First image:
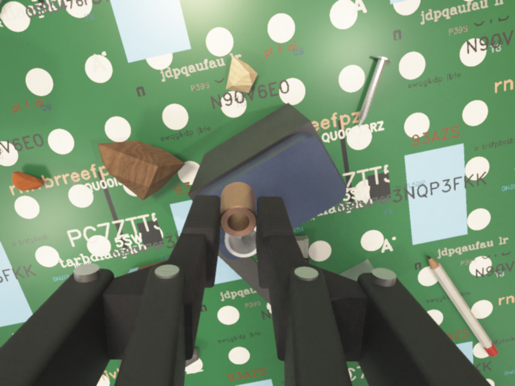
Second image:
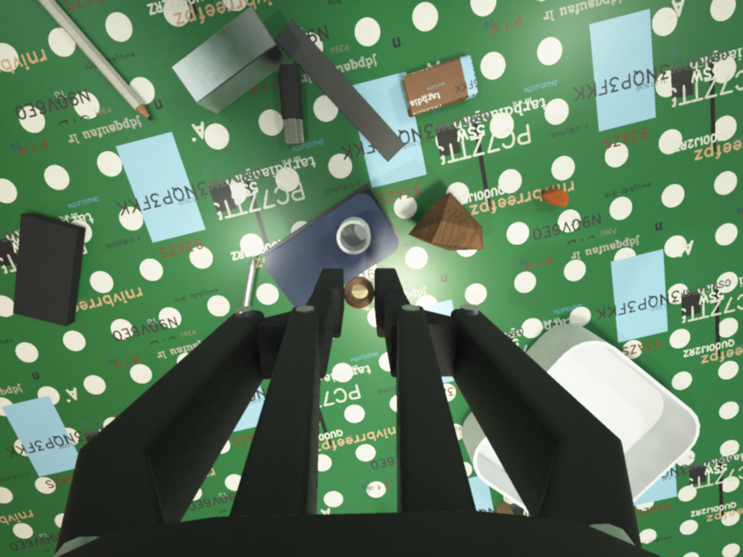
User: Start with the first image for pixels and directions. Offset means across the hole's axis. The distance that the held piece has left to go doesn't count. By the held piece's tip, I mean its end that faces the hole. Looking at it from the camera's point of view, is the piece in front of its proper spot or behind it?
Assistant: front

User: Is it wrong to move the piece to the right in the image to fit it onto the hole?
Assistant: No

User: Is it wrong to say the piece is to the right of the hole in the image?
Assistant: Yes

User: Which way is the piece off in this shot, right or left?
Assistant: It's off to the left.

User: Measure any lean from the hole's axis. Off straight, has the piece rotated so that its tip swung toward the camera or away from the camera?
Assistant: Toward the camera

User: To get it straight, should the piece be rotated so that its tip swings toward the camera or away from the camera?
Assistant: Away from the camera
